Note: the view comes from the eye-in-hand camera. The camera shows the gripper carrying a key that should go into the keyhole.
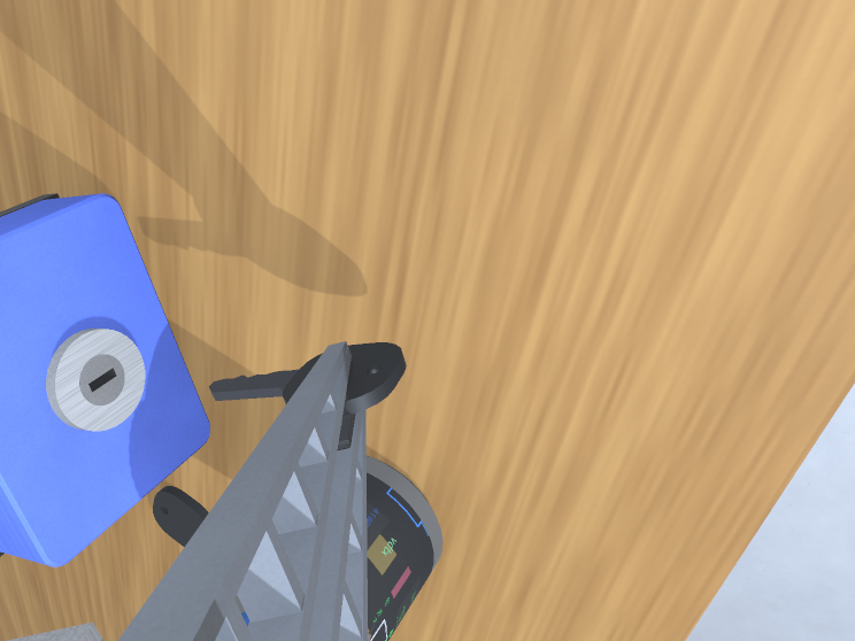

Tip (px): (213, 388)
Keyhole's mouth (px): (102, 379)
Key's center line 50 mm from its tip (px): (390, 374)
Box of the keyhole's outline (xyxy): [88, 367, 116, 392]
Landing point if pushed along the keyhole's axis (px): (100, 378)

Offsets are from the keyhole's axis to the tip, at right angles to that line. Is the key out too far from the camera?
No

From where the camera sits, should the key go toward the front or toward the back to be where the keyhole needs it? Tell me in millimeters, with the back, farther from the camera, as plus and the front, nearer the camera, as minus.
+0.8 mm

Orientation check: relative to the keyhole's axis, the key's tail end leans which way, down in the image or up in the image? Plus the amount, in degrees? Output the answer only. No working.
Up, 7°

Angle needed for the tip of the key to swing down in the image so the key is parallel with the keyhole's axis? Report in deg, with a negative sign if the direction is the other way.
-7

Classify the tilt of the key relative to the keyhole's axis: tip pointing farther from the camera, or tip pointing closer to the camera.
Closer

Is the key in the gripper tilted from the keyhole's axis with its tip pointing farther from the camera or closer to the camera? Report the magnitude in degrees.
Closer, 7°
